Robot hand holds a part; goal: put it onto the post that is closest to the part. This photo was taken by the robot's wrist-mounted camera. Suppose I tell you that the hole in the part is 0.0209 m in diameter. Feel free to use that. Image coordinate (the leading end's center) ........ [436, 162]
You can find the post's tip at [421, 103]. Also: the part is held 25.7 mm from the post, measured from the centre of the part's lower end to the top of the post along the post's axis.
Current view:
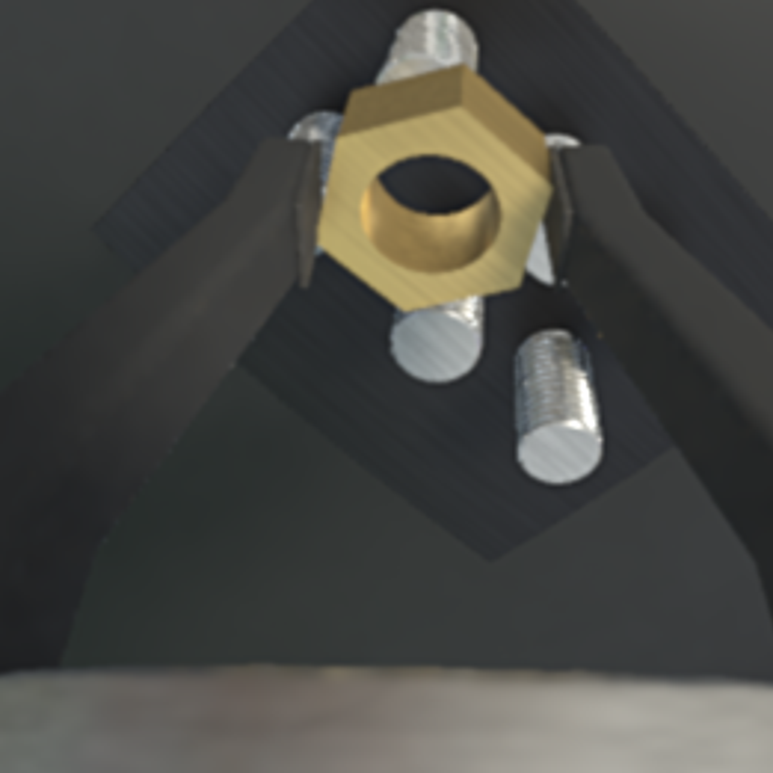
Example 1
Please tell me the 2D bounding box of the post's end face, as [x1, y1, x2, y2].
[375, 57, 468, 147]
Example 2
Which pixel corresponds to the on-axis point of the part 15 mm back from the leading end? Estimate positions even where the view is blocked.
[431, 209]
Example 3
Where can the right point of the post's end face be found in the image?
[468, 112]
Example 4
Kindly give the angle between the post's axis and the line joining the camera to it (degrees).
19 deg
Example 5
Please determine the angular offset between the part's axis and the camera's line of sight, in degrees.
28 deg
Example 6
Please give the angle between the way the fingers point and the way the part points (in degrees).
2 deg
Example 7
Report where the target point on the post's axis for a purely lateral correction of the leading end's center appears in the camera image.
[409, 151]
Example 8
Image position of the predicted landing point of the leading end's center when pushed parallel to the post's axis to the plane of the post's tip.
[444, 113]
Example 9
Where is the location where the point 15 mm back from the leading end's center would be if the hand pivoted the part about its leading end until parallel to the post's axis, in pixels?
[430, 199]
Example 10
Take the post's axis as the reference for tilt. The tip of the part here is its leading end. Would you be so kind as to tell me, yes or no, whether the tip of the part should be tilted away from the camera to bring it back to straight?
Yes
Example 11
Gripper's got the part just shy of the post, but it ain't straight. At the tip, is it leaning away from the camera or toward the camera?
Toward
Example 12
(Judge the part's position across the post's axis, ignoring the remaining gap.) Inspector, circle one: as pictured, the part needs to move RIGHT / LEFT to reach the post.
Left
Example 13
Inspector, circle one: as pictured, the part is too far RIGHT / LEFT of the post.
Right
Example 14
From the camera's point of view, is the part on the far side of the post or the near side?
The far side
